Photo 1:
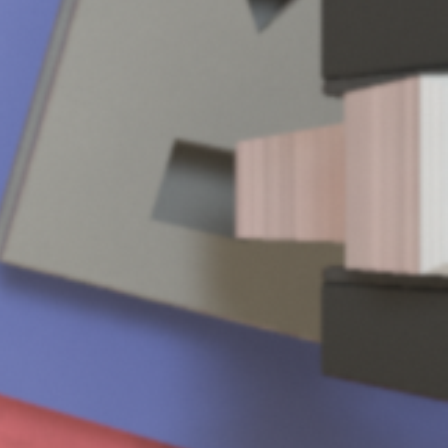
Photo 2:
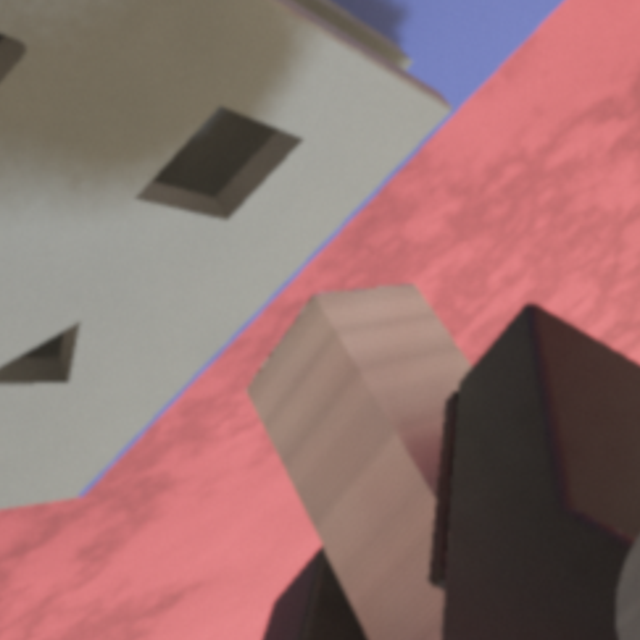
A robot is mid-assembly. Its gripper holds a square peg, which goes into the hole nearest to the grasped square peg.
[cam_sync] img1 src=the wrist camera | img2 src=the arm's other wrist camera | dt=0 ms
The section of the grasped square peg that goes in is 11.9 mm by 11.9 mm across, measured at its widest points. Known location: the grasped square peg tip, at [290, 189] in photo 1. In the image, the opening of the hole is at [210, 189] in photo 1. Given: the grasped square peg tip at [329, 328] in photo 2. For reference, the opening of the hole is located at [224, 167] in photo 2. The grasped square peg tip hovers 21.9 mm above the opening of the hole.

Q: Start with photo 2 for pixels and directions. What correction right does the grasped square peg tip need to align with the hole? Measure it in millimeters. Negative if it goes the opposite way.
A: -0.7
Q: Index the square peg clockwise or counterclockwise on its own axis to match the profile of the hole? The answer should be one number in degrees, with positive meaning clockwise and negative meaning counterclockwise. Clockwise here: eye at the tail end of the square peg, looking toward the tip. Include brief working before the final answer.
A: Across its tip, its midline runs from [301, 367] to [360, 288]
Matched to the hole, that would run from [290, 368] to [370, 288]
So it's rolled about 15° counterclockwise
Answer: 15
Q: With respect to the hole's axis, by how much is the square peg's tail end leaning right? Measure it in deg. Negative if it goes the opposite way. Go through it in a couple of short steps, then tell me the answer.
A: Tip at [329, 328]
10 mm back along its center line: [386, 425]
If it were straight, that would be at [387, 424]
The difference has a component of 0.9 px left
At about 12.78 px/mm, that's 0.9 / 12.78 = 0.1 mm
Its tail end leans asin(0.1 / 10) = 1° that way, so its tip points right
Answer: -1
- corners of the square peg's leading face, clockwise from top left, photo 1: [240, 148], [342, 146], [342, 232], [240, 231]
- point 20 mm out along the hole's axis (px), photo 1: [284, 184]
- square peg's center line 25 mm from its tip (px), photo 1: [439, 180]
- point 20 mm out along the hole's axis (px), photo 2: [313, 318]
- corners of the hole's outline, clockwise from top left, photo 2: [220, 105], [304, 139], [227, 220], [134, 198]
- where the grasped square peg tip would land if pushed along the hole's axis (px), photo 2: [229, 161]
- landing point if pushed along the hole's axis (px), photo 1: [208, 194]
